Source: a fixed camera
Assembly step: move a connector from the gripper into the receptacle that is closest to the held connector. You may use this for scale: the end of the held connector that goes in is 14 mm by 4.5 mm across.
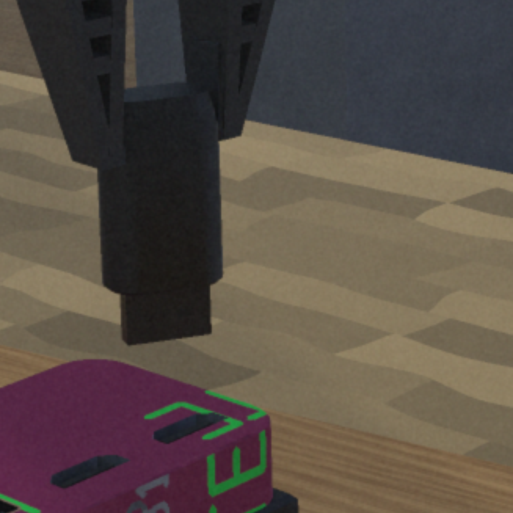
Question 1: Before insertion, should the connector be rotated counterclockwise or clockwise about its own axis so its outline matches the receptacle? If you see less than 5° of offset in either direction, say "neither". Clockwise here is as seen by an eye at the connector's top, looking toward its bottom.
counterclockwise
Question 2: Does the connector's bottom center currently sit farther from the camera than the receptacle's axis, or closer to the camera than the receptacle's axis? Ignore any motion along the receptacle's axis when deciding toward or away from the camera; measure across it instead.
closer
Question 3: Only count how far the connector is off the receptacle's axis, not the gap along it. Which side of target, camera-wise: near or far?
Near.
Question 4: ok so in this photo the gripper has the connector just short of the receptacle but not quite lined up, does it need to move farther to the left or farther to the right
farther to the right
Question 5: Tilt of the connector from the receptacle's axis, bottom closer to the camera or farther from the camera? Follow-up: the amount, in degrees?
0°
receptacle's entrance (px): (186, 426)
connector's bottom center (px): (164, 336)
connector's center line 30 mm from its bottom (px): (158, 154)
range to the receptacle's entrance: 36.3 cm
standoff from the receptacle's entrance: 17 mm
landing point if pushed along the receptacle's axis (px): (168, 433)
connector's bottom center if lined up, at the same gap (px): (183, 329)
